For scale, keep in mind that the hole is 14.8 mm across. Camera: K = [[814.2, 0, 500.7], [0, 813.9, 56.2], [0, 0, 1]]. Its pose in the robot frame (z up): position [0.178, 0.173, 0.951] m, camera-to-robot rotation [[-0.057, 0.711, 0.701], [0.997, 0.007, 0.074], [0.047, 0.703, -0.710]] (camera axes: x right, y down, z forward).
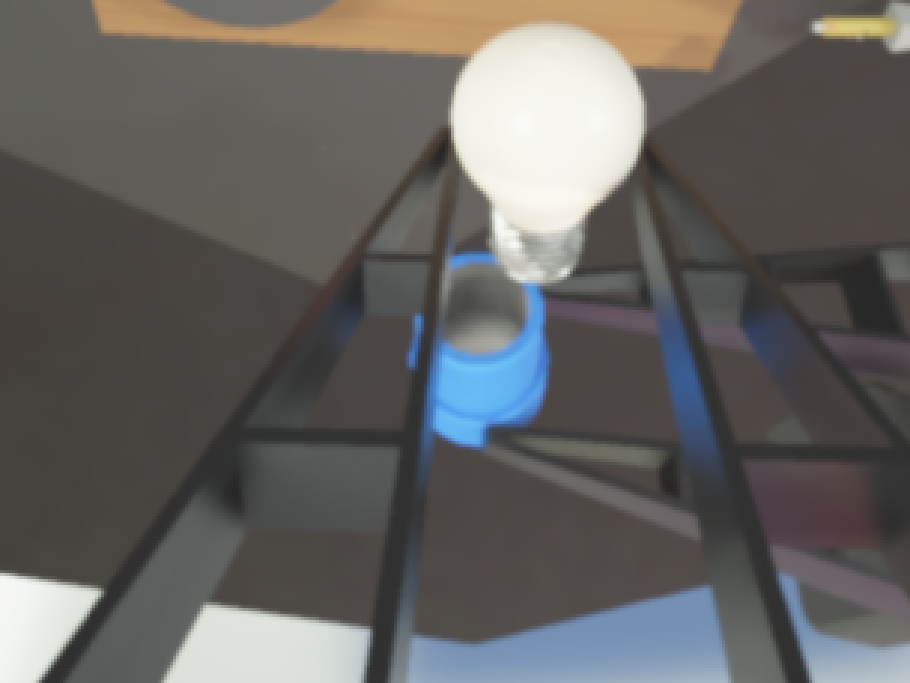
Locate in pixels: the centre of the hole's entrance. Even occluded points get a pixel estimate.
[479, 306]
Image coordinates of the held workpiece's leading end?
[535, 245]
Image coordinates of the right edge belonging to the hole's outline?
[529, 309]
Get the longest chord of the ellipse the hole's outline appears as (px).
101 px
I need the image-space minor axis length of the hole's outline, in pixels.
92 px
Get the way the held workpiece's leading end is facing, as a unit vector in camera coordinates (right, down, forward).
[-0.02, 0.72, 0.69]
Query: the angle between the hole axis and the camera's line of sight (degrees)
29°
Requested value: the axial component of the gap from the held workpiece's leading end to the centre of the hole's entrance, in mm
1 mm
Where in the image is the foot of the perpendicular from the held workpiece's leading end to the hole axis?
[479, 301]
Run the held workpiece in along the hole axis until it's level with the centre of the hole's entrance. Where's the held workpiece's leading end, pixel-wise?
[535, 250]
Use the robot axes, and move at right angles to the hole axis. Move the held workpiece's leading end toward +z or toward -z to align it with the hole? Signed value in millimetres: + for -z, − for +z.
-9
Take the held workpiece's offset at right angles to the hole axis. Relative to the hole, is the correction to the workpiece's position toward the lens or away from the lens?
Toward the lens
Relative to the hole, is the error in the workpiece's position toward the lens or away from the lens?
Away from the lens
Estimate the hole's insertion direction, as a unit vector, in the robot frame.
[1.00, 0.03, 0.01]
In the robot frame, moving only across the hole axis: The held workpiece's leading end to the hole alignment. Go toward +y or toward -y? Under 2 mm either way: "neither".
-y
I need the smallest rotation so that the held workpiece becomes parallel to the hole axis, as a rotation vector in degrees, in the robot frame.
[0, 0, 0]
